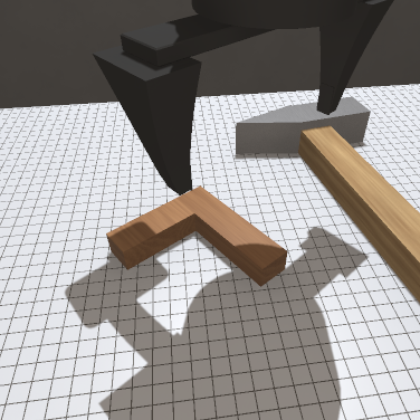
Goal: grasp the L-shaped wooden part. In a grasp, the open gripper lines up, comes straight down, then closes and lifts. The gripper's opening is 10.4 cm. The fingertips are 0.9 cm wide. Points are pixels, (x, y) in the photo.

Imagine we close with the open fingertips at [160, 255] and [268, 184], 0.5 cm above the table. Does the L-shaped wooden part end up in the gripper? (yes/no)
yes
